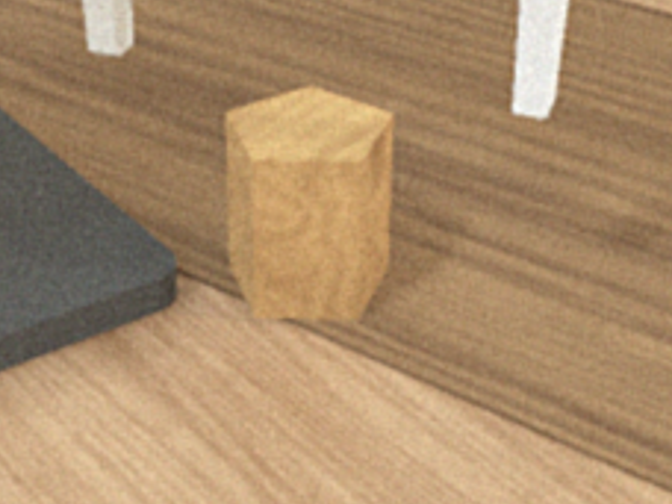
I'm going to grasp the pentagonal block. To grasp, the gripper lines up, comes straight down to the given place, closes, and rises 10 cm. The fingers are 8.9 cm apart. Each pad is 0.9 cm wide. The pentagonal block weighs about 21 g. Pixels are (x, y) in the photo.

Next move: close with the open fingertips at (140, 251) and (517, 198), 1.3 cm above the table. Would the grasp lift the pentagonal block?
Yes
